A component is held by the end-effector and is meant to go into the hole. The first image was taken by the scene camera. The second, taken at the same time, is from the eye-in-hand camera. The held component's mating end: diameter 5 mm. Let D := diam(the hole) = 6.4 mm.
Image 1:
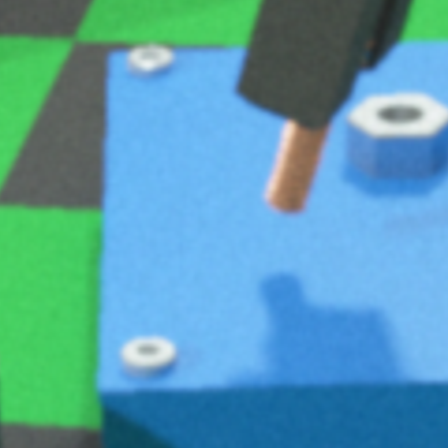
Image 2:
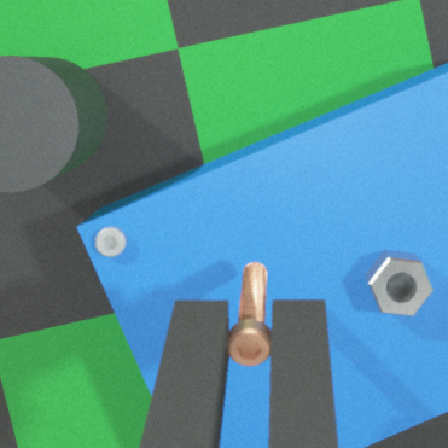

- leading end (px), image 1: (285, 204)
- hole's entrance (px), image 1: (400, 114)
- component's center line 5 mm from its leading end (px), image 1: (296, 168)
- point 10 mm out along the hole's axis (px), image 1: (400, 39)
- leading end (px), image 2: (254, 272)
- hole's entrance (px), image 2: (401, 287)
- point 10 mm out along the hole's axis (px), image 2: (410, 304)
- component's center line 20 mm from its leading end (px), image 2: (250, 336)
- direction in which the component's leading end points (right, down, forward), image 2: [-0.04, -0.33, 0.94]
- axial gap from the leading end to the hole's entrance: 0.8 mm
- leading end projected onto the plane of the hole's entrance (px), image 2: (255, 271)
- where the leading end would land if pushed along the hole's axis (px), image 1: (285, 210)

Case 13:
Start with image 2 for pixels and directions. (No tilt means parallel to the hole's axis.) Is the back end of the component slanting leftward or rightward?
It slants leftward.

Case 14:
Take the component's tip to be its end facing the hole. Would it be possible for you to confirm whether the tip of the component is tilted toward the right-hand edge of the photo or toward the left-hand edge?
It is tilted toward the right-hand edge.

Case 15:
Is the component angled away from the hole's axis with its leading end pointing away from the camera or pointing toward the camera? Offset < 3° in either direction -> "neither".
toward

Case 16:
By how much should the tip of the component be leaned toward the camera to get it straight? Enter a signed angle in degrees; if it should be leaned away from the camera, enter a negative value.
-16°

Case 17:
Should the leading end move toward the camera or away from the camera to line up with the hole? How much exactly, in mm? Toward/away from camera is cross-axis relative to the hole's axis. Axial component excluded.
away, 10.7 mm

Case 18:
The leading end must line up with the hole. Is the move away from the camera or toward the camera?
away

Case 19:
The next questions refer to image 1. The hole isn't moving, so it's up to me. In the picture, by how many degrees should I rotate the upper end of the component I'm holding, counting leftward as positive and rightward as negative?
15°
